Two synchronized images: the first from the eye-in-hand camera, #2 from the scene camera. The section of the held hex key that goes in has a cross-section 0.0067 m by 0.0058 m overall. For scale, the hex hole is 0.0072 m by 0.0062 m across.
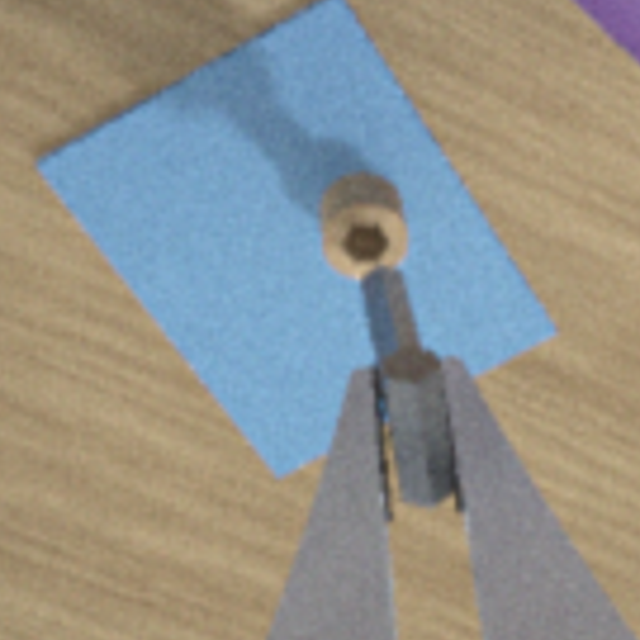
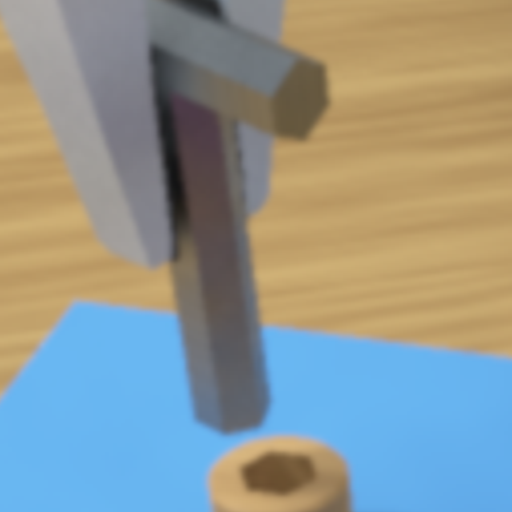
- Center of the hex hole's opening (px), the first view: (365, 243)
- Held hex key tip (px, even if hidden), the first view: (382, 284)
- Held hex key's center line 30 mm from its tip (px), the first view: (416, 431)
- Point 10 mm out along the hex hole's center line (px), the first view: (370, 286)
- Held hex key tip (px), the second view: (233, 414)
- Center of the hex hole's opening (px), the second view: (278, 472)
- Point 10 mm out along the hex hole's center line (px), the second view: (265, 375)
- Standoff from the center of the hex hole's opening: 5.7 mm
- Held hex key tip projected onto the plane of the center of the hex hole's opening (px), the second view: (241, 469)
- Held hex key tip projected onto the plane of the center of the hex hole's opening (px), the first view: (378, 259)
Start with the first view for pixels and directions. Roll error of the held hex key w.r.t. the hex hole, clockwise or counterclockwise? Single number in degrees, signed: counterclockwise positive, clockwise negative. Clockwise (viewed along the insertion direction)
-24
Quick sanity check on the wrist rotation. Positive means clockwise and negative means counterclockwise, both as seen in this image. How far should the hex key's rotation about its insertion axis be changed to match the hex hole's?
-24°
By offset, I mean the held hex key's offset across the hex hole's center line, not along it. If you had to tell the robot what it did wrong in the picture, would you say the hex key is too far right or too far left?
I'd say it's too far right.
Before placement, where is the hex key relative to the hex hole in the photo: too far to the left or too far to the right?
It's too far to the right.
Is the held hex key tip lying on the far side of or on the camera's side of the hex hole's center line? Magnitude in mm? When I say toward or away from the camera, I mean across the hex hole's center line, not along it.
Far side, 2.9 mm
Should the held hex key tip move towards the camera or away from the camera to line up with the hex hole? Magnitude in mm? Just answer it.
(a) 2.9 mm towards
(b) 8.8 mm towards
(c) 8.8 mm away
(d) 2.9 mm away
a
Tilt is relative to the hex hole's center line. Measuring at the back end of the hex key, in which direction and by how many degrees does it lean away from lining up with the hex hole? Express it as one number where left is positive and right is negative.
-3°
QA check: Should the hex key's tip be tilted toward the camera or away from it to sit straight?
The tip should be tilted 3° toward the camera.
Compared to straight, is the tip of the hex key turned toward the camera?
No
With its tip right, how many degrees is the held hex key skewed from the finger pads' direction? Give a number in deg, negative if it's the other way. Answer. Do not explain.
-4
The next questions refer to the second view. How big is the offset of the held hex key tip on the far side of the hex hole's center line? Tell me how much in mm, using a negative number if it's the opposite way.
1.1
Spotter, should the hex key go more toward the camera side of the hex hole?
Yes
